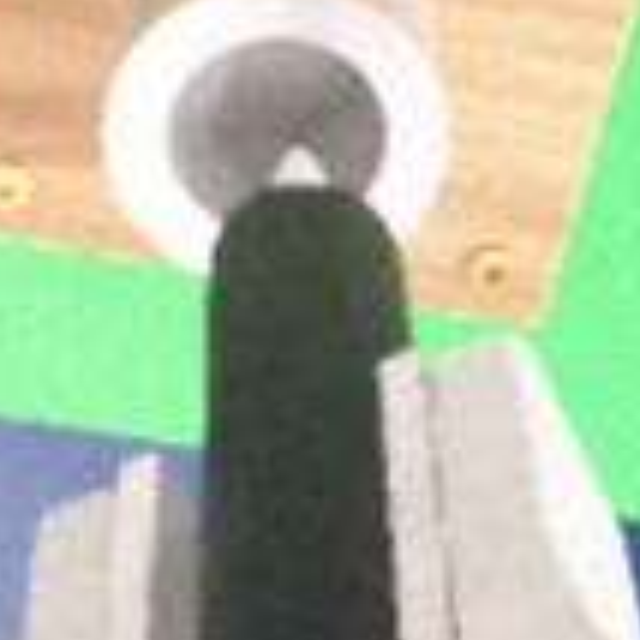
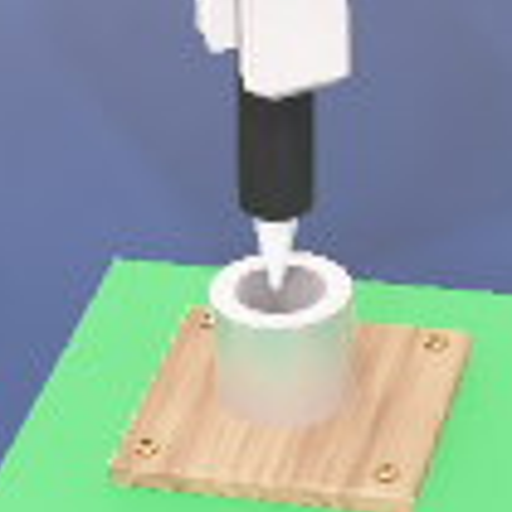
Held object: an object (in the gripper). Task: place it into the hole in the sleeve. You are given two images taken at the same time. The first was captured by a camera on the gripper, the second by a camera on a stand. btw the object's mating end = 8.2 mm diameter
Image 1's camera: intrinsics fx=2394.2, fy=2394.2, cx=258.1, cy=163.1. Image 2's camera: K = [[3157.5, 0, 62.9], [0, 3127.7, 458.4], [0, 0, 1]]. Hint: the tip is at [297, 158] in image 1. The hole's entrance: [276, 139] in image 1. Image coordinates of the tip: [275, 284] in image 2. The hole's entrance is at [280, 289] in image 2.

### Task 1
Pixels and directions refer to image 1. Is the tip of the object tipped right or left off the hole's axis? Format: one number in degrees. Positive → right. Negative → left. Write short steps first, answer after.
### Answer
Tip at [297, 158]
50 mm back along its center line: [322, 581]
If it were straight, that would be at [313, 617]
The difference has a component of 10.5 px right
At about 19.63 px/mm, that's 10.5 / 19.63 = 0.5 mm
Its tail end leans asin(0.5 / 50) = 1° that way, so its tip points left
Answer: -1
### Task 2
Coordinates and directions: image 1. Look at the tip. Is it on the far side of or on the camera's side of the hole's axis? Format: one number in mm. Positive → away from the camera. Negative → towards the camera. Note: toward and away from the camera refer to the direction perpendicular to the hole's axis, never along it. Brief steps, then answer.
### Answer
Image 1: tip at [297, 158], hole at [276, 139]
Image 2: tip at [275, 284], hole at [280, 289]
Let g be the gap along the axis, d the offset away from image 1's camera, and s the offset to the right in image 1
s ≈ 1.5 mm
In image 1 it looks 1.4 mm out along the axis: 0.46 g + 0.89 d - 0.01 s = 1.4
In image 2 it looks 0.8 mm out along the axis: 0.85 g + 0.03 d - 0.53 s = 0.8
Solving: g = 1.9 mm, d = 0.6 mm
Answer: 0.6
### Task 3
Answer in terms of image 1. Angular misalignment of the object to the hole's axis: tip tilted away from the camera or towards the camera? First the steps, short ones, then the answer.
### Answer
If it were straight, the object would be seen about 28° from end-on
It's seen about 25° from end-on
Its tail end leans 28 - 25 = 3° towards the camera, so its tip points away from the camera
Answer: away
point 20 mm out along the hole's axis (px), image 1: [278, 286]
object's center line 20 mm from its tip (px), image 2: [275, 182]
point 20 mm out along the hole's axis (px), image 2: [275, 187]
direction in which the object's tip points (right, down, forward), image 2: [0.04, 0.81, 0.58]
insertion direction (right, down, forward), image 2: [0.08, 0.82, 0.57]
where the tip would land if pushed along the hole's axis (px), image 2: [276, 293]
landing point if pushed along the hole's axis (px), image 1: [297, 146]
